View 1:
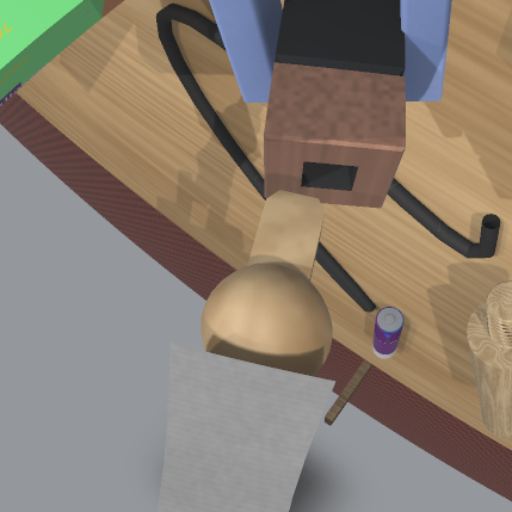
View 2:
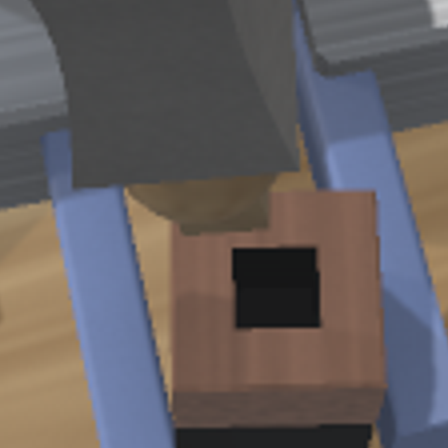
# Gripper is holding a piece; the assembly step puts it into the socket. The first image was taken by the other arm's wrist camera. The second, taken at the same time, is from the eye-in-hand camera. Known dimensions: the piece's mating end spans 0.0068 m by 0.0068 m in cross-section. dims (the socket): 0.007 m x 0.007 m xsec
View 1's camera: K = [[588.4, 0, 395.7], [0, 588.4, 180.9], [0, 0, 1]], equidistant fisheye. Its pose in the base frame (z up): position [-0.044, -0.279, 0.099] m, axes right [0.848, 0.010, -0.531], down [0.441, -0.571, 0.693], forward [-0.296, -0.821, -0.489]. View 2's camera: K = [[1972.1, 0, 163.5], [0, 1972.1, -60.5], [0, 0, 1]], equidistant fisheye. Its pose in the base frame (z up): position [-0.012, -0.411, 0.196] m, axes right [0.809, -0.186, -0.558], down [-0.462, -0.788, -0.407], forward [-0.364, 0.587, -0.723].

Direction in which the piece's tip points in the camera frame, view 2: [0.17, 0.54, 0.82]
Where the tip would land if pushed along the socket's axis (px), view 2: (229, 234)
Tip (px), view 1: (298, 203)
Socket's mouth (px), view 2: (276, 287)
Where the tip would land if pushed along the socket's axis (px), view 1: (302, 156)
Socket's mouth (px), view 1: (328, 176)
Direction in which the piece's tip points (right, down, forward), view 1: [0.14, -0.82, 0.55]

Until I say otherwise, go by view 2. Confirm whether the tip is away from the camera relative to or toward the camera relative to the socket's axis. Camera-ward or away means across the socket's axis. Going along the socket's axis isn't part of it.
Away

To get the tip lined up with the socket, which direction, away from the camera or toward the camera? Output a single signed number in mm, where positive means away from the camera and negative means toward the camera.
-4.3
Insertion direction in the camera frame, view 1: [0.00, -0.88, 0.47]
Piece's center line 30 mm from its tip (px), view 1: (238, 457)
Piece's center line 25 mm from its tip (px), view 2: (176, 47)

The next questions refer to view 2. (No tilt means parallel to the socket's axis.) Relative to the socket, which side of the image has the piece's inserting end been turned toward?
Right

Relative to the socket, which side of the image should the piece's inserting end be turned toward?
Left

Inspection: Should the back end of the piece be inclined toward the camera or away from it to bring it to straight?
The back end should be inclined 3° toward the camera.

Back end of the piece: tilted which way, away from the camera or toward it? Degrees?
Away from the camera, 3°
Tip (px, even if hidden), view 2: (229, 205)
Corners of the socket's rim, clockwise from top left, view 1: (303, 161), (358, 166), (351, 191), (300, 186)
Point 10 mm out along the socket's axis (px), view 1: (324, 248)
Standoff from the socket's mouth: 6.5 mm
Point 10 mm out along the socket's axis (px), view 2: (280, 244)

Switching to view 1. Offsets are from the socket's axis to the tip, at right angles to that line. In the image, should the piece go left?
No
